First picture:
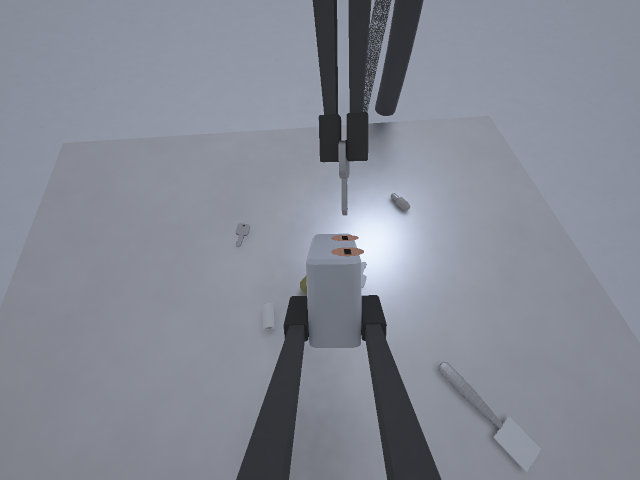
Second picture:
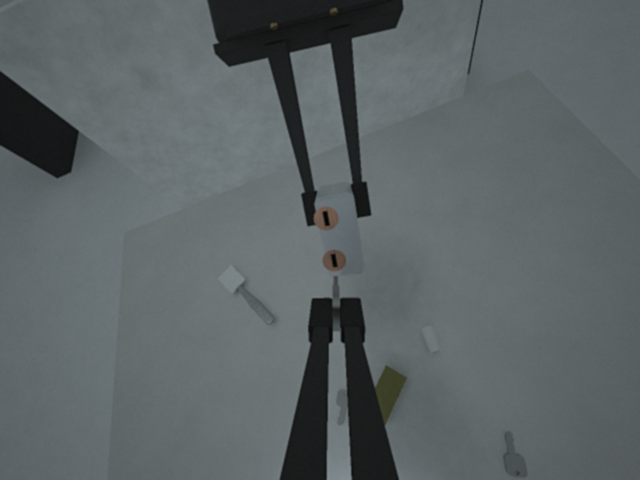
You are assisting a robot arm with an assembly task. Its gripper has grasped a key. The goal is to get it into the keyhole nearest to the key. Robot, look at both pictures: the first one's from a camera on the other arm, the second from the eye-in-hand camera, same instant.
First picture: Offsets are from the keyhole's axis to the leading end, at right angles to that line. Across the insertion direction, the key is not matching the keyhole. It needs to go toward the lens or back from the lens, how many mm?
Toward the lens, 8 mm.

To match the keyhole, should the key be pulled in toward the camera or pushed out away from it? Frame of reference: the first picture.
Pulled in

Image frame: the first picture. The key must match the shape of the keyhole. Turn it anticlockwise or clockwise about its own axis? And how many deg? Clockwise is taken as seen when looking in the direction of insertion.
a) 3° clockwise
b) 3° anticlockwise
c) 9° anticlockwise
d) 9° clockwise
c
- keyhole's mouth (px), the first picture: (344, 237)
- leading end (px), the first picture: (344, 215)
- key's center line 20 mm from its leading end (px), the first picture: (344, 177)
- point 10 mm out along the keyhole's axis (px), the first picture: (344, 219)
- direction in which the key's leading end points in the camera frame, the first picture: [0.03, 0.97, 0.23]
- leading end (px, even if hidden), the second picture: (335, 280)
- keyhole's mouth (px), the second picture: (334, 260)
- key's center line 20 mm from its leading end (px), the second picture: (336, 298)
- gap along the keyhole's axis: 11 mm
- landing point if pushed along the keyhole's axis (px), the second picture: (335, 271)
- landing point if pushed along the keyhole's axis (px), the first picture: (345, 234)
